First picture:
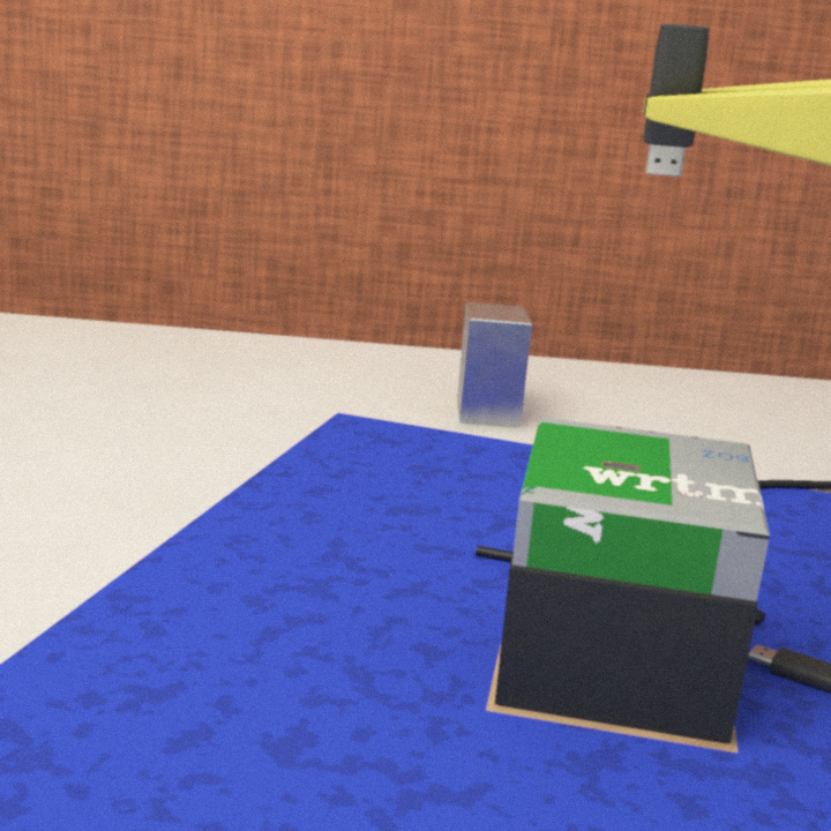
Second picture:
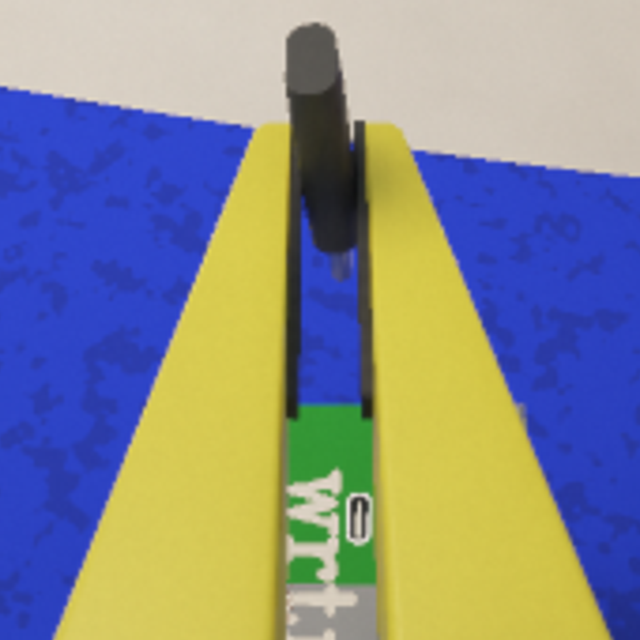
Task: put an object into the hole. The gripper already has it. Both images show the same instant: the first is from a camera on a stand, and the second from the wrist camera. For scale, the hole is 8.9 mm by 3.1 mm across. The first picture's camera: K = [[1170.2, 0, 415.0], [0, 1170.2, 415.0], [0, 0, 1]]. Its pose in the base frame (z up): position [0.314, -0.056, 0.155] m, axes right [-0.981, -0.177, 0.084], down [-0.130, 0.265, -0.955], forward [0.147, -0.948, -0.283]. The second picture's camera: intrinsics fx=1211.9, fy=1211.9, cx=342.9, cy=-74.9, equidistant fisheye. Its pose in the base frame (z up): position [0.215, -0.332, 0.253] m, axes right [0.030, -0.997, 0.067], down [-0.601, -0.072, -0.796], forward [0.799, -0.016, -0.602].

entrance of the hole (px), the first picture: (621, 466)
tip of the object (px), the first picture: (663, 174)
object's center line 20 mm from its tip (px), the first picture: (676, 85)
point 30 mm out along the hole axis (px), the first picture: (637, 355)
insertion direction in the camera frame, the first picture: [-0.07, 0.93, 0.36]
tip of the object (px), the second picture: (341, 255)
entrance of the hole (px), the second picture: (358, 517)
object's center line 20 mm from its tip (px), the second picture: (324, 143)
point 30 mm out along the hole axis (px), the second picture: (357, 434)
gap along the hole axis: 75 mm
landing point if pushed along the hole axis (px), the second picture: (349, 517)
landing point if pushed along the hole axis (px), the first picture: (620, 468)

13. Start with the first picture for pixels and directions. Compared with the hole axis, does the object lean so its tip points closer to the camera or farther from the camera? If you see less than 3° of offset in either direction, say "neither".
farther

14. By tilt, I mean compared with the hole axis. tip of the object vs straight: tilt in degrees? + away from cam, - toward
+5°

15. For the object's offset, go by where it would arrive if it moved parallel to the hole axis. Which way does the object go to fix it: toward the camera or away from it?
Away from the camera, 2 mm.

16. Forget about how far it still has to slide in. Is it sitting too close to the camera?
Yes

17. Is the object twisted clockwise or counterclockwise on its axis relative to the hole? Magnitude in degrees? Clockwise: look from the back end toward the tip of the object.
2° counterclockwise
